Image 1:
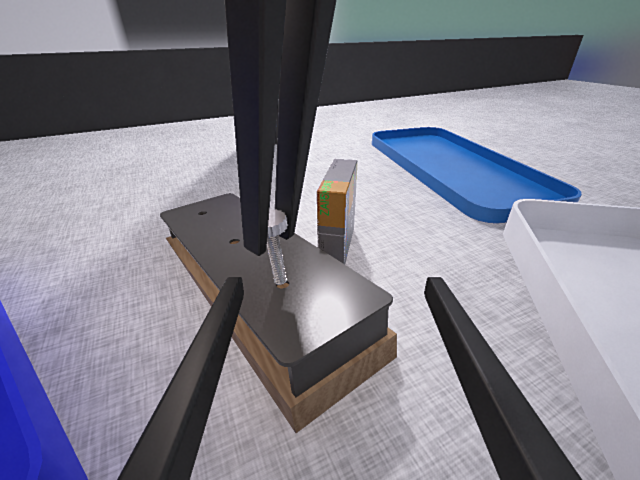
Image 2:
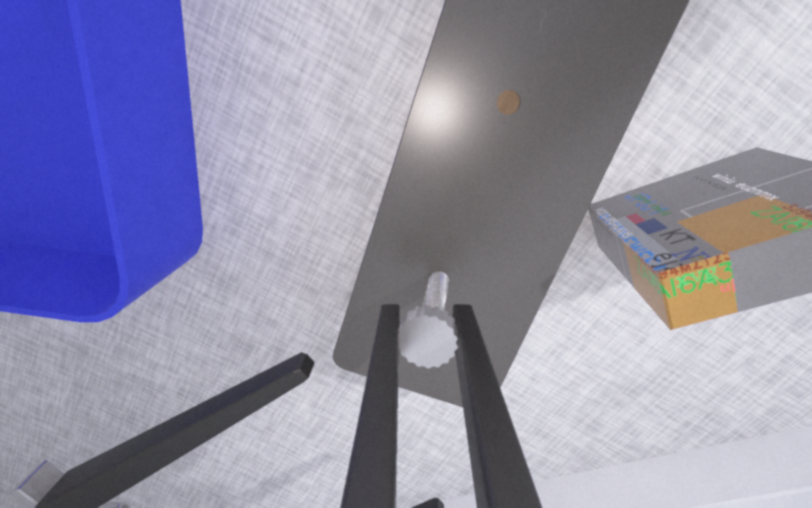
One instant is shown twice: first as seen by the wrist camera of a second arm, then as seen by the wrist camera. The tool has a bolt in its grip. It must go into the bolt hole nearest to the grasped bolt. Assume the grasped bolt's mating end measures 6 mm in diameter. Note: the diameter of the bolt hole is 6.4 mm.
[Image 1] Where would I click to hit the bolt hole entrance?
(282, 284)
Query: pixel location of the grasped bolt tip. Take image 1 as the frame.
(280, 280)
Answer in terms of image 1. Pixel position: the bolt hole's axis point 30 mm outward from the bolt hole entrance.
(274, 228)
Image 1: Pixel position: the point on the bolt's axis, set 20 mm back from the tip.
(274, 246)
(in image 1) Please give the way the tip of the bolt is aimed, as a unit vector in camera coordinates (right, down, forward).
[0.08, 0.82, 0.57]
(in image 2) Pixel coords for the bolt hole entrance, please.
(438, 281)
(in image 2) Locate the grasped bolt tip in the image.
(439, 279)
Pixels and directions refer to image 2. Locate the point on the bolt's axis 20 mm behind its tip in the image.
(432, 311)
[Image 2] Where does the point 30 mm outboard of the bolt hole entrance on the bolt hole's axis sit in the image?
(440, 327)
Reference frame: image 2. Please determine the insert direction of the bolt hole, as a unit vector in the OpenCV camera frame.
[0.06, -0.32, 0.95]
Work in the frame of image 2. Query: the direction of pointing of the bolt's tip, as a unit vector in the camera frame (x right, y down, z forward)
[0.15, -0.36, 0.92]
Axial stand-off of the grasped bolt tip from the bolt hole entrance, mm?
1.6 mm
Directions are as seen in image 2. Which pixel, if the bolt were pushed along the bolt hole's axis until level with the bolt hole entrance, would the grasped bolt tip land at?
(438, 278)
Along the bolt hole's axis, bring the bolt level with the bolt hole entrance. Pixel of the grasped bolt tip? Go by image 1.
(281, 283)
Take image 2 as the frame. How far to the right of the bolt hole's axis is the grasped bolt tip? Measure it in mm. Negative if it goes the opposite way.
0.0
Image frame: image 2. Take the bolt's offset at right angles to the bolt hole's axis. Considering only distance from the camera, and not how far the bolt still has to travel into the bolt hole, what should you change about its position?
Move it farther from the camera
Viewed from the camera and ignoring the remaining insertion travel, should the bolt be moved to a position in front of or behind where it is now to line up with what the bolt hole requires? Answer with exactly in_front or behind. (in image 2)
behind
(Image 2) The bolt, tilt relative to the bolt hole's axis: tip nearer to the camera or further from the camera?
Nearer
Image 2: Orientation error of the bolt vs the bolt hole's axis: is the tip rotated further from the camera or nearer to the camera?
Nearer
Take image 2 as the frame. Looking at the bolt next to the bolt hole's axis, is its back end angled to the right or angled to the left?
Left
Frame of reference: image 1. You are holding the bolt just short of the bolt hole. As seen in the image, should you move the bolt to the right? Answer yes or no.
Yes
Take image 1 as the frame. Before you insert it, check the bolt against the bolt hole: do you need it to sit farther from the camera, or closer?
Closer
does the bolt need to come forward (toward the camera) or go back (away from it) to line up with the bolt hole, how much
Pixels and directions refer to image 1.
forward, 0.8 mm
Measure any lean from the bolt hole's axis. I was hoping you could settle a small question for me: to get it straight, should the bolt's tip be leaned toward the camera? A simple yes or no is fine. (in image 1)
Yes
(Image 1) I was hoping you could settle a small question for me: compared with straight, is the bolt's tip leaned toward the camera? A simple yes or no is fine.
No
